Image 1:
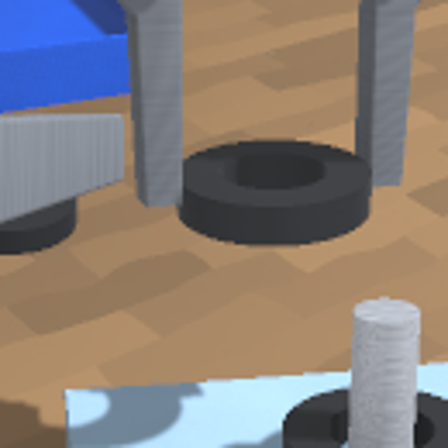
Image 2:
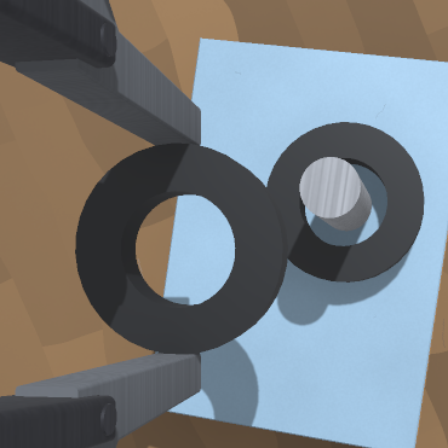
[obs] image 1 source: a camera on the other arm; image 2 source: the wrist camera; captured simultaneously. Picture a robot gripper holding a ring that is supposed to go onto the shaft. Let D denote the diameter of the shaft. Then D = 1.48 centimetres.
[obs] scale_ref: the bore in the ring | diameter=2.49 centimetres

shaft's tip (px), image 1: [387, 311]
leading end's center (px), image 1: [273, 209]
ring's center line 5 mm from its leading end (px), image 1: [273, 188]
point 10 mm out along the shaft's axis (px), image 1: [389, 268]
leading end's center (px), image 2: [189, 250]
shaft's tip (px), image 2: [329, 187]
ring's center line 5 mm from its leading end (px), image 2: [183, 249]
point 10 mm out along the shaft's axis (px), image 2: [324, 181]
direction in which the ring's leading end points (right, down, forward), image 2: [0.09, -0.05, 0.99]
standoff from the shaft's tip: 16.1 mm
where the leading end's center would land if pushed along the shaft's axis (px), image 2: [209, 253]
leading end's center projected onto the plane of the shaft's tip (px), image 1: [272, 274]

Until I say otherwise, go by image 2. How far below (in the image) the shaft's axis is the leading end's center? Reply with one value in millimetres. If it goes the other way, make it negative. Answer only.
15.7

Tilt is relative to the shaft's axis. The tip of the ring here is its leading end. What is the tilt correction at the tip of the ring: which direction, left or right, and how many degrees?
Right, 4°

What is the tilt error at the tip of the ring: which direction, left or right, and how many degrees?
Left, 4°

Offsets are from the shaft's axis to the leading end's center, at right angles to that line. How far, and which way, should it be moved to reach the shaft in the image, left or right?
29.9 mm right

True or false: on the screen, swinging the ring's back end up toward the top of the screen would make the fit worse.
False

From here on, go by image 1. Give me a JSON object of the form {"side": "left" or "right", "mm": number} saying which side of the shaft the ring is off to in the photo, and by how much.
{"side": "left", "mm": 26.2}

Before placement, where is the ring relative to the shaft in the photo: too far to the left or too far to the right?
It's too far to the left.
